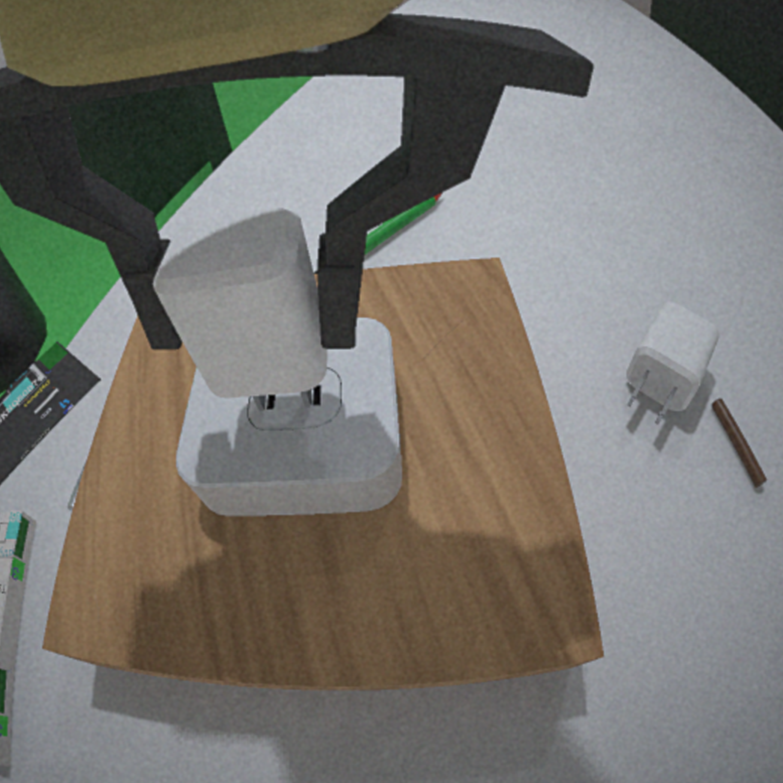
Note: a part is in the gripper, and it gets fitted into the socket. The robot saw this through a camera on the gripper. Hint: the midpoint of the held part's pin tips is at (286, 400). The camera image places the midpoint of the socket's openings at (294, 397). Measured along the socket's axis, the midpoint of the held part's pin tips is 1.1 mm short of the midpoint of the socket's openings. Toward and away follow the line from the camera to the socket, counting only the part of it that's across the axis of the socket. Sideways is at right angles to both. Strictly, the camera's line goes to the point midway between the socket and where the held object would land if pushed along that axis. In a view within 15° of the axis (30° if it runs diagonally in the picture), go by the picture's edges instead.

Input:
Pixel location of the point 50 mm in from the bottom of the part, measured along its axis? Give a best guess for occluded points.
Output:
(227, 250)
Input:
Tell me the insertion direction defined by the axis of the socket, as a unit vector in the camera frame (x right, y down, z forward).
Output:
[0.14, 0.64, 0.76]
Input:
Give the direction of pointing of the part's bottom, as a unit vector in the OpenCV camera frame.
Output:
[0.14, 0.63, 0.76]
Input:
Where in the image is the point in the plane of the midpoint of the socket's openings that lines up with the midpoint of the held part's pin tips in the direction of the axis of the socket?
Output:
(286, 402)
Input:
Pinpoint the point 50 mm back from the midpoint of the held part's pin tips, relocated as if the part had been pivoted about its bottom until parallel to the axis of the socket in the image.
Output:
(228, 249)
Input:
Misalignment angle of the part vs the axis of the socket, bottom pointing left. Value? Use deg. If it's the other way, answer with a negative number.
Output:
0
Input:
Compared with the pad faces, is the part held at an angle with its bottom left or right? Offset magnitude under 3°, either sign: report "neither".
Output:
Right
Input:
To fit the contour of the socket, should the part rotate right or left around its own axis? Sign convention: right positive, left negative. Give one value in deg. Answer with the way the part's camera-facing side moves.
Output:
0
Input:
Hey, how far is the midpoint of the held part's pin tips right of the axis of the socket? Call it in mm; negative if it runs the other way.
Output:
-2.3
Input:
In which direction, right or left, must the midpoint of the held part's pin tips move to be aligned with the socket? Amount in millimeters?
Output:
Right, 2.3 mm
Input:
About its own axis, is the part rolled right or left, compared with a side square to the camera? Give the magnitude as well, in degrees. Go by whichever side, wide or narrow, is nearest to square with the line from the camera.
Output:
Left, 22°
